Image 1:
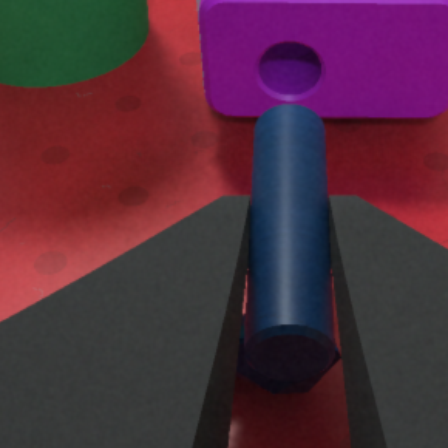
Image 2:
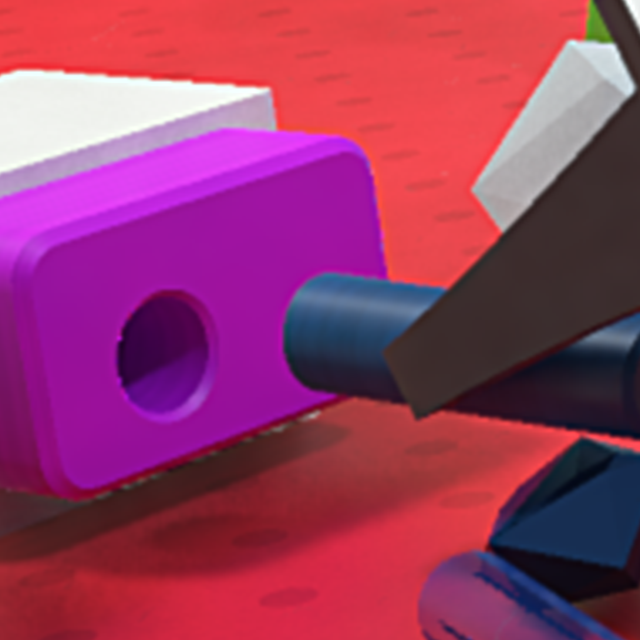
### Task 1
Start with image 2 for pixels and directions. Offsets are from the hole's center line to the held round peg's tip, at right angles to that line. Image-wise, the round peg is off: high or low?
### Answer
High

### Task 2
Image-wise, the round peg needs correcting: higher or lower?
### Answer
Lower

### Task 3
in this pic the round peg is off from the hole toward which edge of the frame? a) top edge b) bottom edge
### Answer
a

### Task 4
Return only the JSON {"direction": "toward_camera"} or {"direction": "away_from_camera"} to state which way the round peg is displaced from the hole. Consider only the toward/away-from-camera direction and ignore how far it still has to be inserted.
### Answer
{"direction": "toward_camera"}

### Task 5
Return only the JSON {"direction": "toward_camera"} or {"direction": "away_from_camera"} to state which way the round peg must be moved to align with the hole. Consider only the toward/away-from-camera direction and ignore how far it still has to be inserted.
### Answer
{"direction": "away_from_camera"}

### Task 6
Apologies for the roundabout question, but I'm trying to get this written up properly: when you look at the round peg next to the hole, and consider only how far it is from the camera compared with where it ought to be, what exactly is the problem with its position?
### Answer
It's too close to the camera
